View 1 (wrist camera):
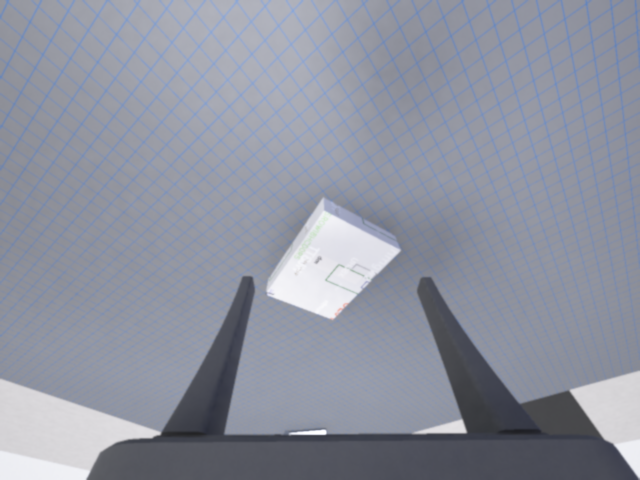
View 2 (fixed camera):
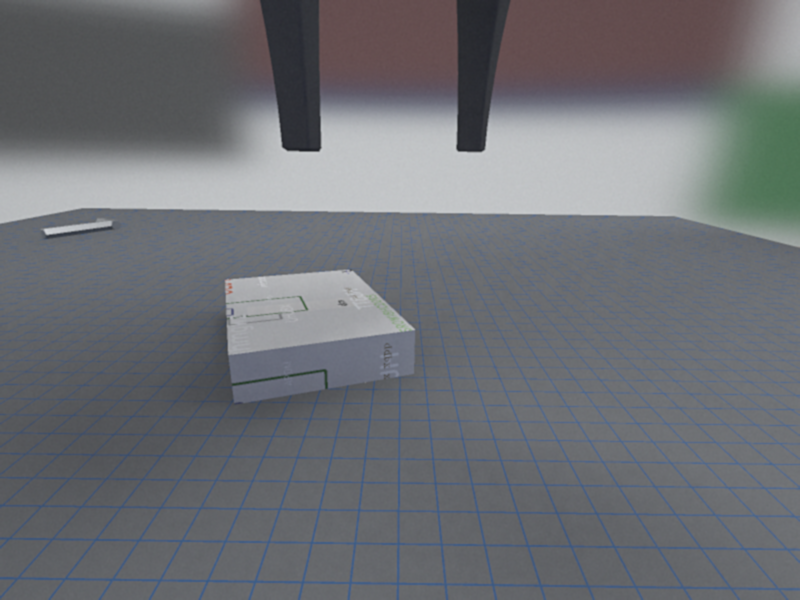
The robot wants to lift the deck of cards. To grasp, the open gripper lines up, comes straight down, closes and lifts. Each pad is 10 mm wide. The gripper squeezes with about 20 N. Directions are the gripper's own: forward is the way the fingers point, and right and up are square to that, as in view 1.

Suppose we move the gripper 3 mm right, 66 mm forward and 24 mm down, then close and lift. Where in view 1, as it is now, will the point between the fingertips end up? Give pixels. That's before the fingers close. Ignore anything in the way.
(333, 237)

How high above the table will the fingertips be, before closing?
7 mm

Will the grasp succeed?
No
